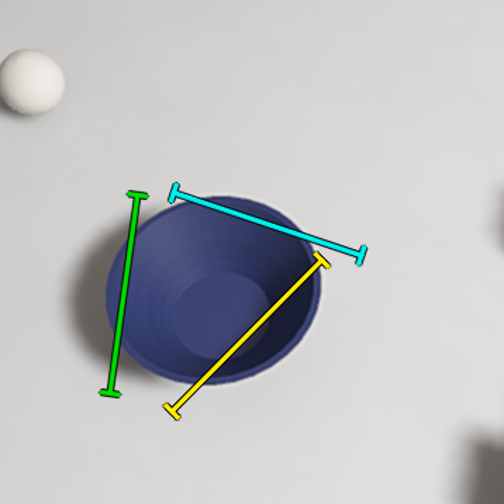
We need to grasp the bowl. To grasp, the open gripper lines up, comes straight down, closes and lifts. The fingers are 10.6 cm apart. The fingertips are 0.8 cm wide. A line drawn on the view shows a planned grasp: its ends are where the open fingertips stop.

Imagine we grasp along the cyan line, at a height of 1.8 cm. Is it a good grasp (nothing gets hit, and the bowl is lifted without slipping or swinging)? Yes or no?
No
